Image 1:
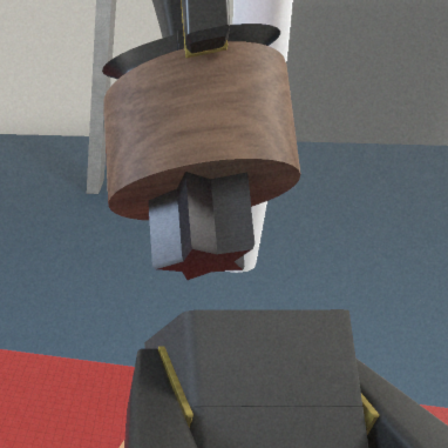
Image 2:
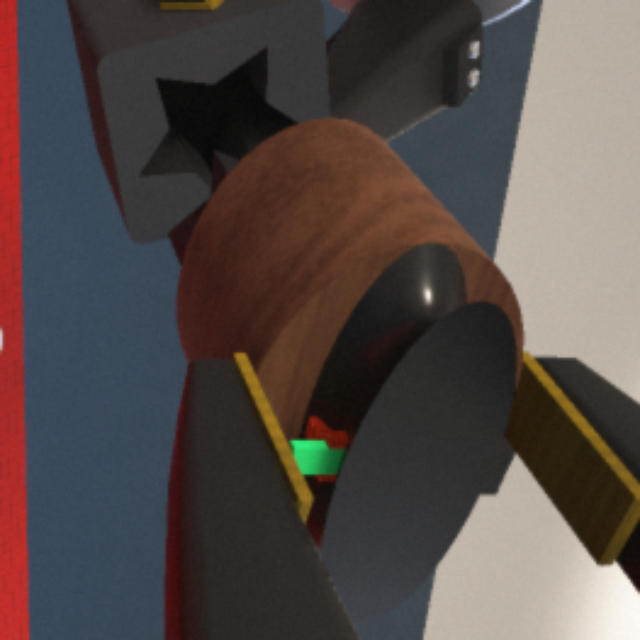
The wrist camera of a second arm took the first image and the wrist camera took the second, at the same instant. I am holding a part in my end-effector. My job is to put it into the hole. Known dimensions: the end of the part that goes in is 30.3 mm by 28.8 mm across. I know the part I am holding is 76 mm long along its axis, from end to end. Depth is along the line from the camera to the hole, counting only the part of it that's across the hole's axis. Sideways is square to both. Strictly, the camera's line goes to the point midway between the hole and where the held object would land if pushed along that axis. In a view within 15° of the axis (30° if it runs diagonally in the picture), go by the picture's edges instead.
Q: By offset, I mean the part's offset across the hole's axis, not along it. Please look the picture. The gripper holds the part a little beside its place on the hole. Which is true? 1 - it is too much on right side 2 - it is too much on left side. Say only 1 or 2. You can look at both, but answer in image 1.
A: 2
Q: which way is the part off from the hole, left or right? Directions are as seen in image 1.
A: left
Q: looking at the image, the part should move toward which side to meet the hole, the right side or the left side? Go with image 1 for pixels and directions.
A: the right side
